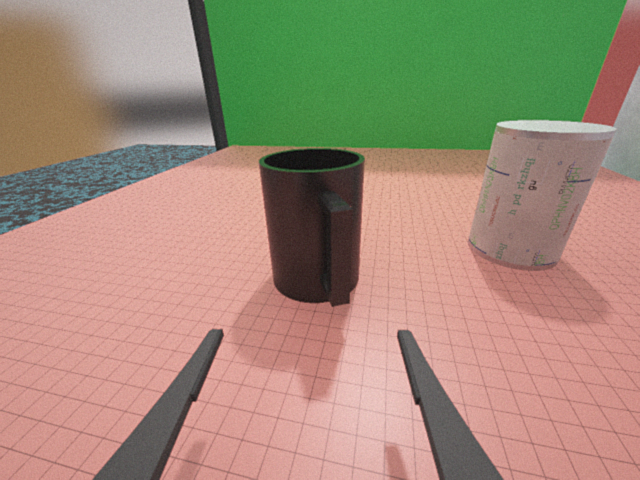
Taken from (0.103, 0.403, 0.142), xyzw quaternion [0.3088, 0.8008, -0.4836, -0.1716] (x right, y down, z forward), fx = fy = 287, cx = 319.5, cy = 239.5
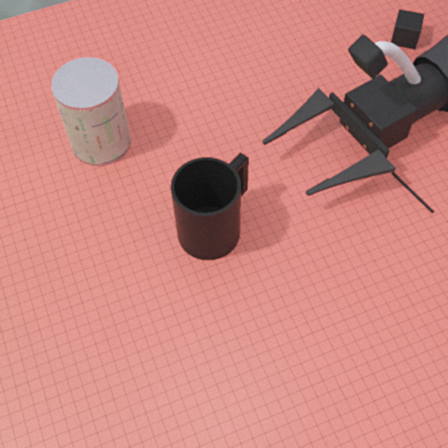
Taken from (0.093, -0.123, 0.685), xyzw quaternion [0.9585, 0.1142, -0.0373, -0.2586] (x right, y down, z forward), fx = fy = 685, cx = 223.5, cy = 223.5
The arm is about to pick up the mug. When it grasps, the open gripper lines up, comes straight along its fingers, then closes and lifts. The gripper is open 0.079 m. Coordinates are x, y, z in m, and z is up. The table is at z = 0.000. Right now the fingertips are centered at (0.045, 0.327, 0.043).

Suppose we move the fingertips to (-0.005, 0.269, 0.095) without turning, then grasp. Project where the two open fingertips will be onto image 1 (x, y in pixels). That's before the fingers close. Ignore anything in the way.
(244, 174) and (375, 172)

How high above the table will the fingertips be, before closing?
0.095 m

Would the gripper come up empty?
Yes.

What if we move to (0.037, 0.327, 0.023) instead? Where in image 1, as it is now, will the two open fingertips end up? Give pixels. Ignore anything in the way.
(246, 351) and (402, 352)

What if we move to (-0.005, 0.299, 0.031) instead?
(282, 281) and (405, 281)

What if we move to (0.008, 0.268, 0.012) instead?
(244, 291) and (354, 291)

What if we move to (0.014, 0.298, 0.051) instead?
(250, 264) and (388, 264)
